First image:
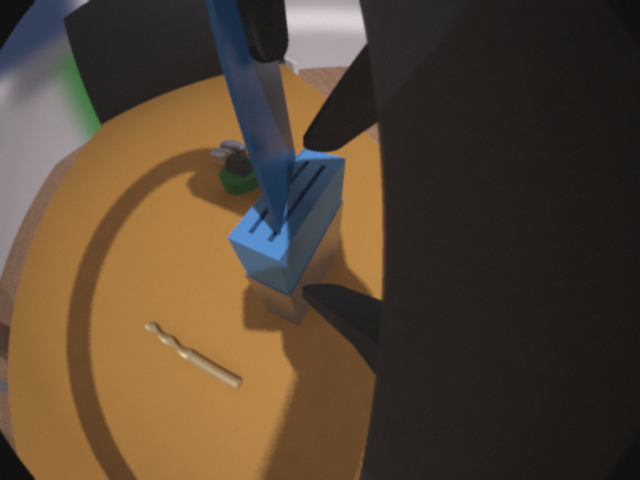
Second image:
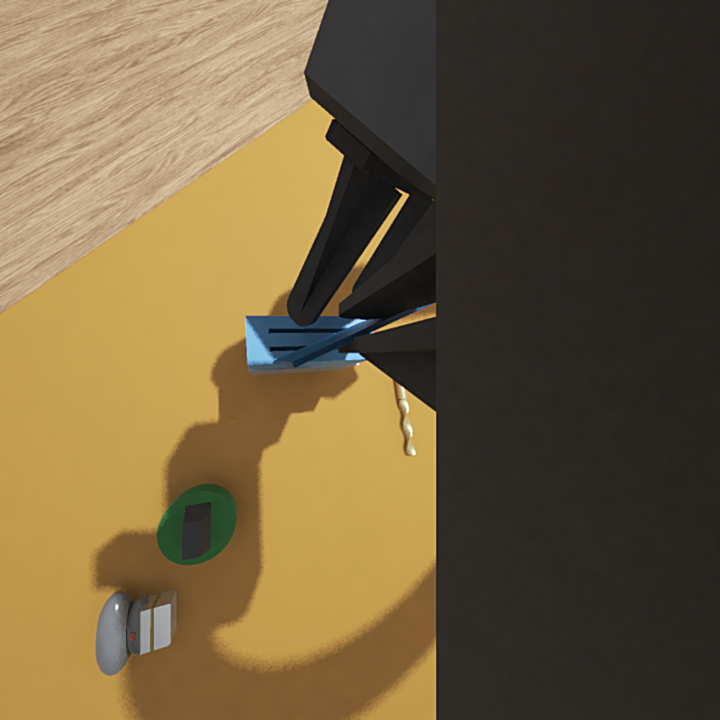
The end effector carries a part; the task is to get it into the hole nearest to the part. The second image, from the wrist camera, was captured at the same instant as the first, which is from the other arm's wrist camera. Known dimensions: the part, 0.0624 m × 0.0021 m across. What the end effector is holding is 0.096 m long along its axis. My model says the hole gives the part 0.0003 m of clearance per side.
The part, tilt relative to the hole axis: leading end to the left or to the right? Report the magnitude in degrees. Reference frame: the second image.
1 degree left
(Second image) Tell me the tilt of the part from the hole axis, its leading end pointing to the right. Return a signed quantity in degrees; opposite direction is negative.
-1
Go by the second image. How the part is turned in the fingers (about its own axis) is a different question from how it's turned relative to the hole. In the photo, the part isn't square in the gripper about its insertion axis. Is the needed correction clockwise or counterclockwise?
Clockwise
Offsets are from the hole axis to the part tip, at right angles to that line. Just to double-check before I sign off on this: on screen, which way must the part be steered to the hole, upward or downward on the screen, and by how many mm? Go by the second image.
Downward, 3 mm
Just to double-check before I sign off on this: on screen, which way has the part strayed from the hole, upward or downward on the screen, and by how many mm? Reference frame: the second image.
Upward, 3 mm
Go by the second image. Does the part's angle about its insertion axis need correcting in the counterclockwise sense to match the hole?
No.
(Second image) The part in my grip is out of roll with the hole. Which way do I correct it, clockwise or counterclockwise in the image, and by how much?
Clockwise, by 22°.
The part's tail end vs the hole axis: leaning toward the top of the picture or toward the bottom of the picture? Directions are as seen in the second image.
down
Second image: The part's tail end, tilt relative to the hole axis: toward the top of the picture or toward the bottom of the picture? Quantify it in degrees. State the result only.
5 degrees down
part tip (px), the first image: [287, 188]
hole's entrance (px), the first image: [282, 191]
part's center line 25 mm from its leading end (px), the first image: [278, 150]
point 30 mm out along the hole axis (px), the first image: [275, 145]
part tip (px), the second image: [319, 342]
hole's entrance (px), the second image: [320, 347]
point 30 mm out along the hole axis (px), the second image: [330, 340]
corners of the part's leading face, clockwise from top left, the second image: [273, 360], [358, 323], [359, 325], [275, 363]
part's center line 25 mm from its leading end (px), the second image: [328, 339]
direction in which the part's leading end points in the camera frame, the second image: [-0.35, 0.00, 0.94]
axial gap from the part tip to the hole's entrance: 2 mm
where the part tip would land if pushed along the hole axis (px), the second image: [318, 342]
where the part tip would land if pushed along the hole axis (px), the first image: [288, 191]
